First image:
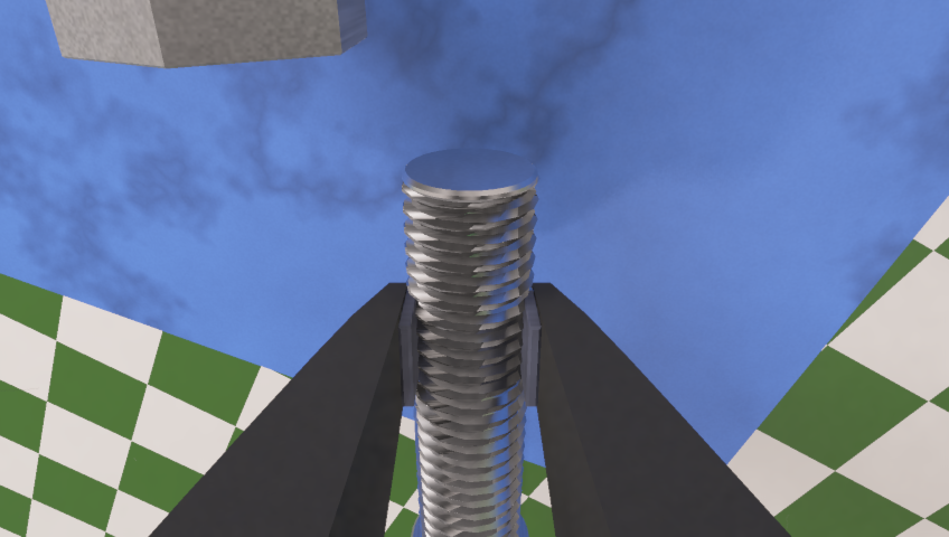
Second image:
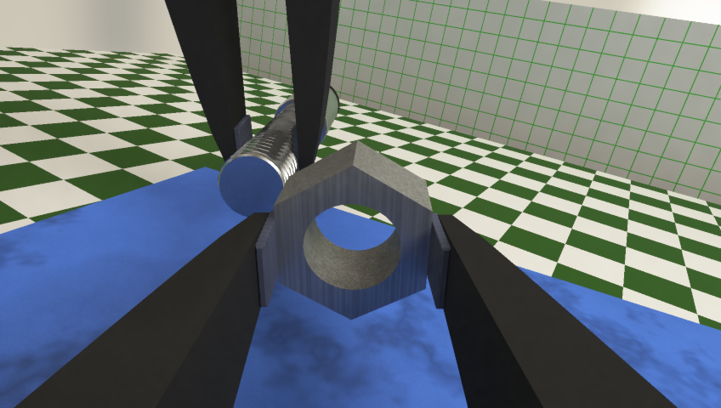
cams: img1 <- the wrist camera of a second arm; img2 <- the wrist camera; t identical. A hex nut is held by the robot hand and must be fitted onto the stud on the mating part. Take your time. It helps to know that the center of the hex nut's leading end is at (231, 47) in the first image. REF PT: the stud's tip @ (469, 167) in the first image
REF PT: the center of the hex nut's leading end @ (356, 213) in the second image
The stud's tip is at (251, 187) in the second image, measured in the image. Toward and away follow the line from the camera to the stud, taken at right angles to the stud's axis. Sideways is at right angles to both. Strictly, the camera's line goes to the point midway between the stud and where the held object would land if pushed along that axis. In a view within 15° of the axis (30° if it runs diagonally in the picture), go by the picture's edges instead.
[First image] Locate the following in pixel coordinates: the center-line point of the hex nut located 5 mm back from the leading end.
(224, 11)
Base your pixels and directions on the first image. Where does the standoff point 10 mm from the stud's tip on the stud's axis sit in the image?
(469, 108)
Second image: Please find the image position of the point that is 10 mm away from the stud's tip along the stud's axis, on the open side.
(242, 198)
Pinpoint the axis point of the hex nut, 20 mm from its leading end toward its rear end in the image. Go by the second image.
(352, 248)
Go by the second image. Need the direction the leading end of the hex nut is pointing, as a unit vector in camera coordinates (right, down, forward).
[0.05, -0.42, 0.91]
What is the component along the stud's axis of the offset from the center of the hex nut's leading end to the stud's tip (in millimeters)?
19.4 mm
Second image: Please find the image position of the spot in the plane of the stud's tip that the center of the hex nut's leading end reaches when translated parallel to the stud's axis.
(360, 189)
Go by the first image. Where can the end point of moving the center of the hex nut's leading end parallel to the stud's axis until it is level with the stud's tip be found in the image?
(252, 168)
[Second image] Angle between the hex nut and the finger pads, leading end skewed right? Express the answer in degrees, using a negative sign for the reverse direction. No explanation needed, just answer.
+3
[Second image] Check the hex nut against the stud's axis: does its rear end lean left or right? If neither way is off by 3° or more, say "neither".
neither
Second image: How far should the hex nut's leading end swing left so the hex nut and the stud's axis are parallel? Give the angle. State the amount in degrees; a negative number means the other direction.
-1
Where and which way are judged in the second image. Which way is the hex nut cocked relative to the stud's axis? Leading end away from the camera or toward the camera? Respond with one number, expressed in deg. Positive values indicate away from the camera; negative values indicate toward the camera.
-1
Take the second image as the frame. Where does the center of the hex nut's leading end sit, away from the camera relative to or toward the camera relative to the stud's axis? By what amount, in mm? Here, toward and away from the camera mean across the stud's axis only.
toward, 16.0 mm
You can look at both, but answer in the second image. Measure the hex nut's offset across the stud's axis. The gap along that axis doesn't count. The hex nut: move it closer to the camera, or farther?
Farther
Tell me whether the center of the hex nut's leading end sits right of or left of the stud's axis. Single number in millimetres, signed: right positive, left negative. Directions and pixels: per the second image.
+32.8
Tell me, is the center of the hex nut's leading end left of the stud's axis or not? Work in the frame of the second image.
no
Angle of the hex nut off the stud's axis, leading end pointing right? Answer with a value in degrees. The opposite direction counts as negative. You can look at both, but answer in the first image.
0
